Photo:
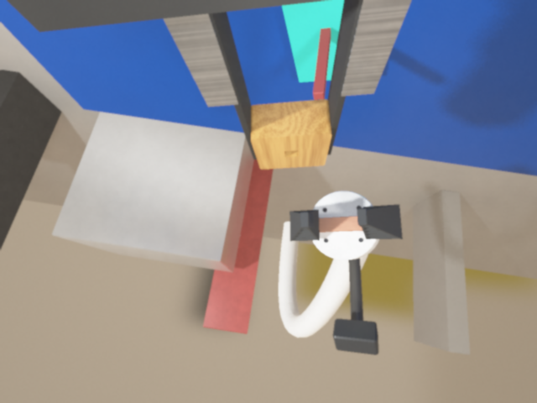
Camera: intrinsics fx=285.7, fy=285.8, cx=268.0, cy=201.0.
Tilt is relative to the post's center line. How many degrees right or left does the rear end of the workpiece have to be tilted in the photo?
9.7° left.

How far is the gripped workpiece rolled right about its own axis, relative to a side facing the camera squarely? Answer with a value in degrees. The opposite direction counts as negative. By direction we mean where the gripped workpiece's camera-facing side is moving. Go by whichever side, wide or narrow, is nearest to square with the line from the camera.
0.0

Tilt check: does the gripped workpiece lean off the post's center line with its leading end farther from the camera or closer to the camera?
Closer

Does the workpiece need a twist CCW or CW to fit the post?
It needs a 9.8° twist CCW.

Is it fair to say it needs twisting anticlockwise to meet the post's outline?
Yes

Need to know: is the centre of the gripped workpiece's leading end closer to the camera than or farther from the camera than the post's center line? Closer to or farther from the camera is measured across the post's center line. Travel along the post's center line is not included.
Closer

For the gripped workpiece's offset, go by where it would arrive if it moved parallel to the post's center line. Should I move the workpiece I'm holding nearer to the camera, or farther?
I should move it farther.
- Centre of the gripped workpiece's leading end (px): [290, 122]
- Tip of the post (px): [318, 96]
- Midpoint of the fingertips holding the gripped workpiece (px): [291, 143]
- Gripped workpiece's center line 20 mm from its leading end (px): [291, 153]
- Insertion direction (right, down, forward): [0.15, -0.94, 0.31]
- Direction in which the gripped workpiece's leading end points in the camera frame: [-0.02, -0.96, 0.27]

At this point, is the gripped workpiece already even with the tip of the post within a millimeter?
No
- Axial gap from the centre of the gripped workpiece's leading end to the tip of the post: 31.9 mm
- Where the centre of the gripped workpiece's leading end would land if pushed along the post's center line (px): [296, 79]
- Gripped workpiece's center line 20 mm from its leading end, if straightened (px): [285, 152]
